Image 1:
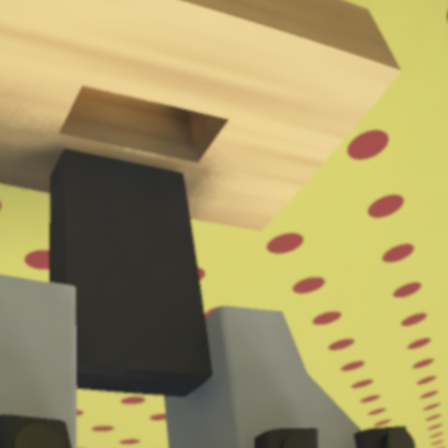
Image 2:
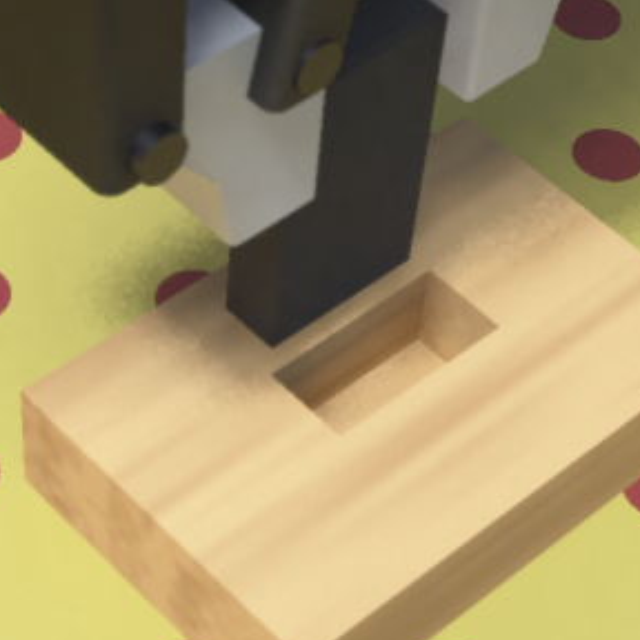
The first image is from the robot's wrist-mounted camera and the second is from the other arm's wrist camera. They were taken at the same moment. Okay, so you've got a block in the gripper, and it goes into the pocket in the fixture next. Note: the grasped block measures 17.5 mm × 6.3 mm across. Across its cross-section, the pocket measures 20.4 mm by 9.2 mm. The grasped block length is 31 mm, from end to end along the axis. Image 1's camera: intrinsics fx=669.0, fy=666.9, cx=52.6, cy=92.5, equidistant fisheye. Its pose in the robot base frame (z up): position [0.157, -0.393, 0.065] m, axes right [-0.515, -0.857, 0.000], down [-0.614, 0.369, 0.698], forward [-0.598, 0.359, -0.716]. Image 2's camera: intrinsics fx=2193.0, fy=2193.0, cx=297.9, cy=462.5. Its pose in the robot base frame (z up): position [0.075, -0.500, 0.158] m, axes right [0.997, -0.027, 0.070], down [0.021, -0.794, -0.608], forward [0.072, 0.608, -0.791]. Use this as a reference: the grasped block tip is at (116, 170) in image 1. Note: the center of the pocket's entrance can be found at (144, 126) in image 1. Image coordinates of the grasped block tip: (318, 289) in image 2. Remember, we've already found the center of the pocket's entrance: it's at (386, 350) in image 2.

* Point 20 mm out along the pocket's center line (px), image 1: (160, 258)
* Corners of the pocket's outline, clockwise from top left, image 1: (82, 84), (229, 119), (197, 162), (58, 133)
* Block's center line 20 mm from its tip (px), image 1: (126, 298)
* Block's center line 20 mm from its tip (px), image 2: (335, 133)
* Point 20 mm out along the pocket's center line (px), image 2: (410, 196)
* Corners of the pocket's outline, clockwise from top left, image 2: (270, 374), (430, 269), (499, 326), (340, 437)
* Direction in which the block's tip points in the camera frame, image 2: [-0.07, 0.61, 0.79]
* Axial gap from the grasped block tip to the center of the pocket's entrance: 0 mm
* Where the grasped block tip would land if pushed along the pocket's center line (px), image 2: (317, 290)
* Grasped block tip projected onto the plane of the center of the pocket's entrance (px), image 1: (116, 170)
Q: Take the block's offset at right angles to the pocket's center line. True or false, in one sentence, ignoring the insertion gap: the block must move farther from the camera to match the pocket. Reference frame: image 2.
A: False, it must not move farther from the camera.
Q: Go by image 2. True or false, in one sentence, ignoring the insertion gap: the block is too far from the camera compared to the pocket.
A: True, it is too far from the camera.
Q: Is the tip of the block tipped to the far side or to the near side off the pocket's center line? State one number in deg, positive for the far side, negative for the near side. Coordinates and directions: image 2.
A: 0
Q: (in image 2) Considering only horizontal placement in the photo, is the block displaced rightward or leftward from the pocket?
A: It's displaced leftward.
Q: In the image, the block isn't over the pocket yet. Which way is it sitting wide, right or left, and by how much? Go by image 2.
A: Left, 7 mm
